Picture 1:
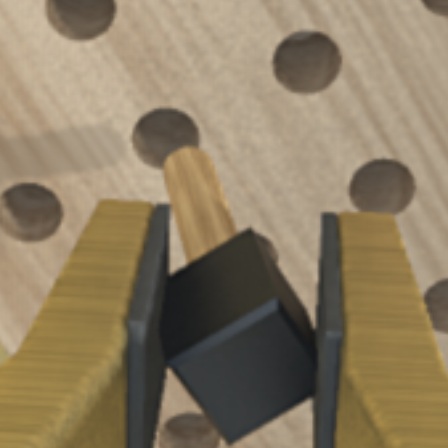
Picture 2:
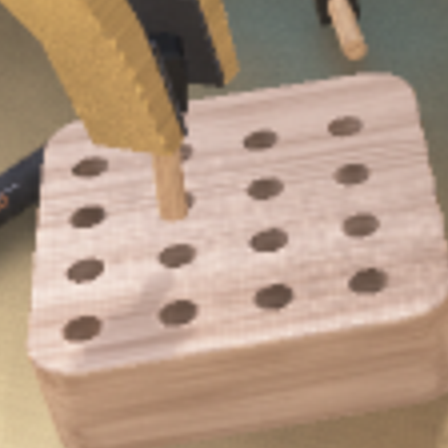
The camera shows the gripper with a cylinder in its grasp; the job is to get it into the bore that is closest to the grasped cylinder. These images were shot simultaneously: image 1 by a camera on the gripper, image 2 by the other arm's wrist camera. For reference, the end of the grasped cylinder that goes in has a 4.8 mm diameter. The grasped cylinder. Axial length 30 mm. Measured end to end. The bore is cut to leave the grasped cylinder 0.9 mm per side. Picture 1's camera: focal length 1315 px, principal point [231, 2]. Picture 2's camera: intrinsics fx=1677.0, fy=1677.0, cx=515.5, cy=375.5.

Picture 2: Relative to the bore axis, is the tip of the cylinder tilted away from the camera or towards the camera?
towards
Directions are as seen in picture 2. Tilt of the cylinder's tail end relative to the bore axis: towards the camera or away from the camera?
away
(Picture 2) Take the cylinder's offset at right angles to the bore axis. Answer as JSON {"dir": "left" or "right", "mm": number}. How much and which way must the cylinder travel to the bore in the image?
{"dir": "left", "mm": 1.2}
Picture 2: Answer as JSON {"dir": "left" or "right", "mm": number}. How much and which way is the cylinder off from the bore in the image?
{"dir": "right", "mm": 1.2}
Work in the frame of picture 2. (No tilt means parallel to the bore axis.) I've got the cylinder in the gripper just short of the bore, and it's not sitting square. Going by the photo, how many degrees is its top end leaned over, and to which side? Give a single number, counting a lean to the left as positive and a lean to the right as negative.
-7°
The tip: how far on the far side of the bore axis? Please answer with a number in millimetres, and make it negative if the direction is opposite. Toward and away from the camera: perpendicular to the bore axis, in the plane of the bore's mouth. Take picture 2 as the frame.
+1.7
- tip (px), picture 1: [188, 170]
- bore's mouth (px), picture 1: [165, 138]
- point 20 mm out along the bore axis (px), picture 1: [164, 242]
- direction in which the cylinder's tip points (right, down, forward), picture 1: [-0.18, -0.36, 0.91]
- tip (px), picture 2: [173, 214]
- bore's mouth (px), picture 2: [177, 255]
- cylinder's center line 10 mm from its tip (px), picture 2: [166, 160]
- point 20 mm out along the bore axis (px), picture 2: [150, 157]
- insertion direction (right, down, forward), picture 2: [0.08, 0.74, 0.67]
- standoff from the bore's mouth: 7.1 mm
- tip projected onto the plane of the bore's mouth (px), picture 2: [182, 248]
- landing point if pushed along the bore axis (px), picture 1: [187, 137]
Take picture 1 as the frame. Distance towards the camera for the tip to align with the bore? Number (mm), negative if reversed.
-0.1
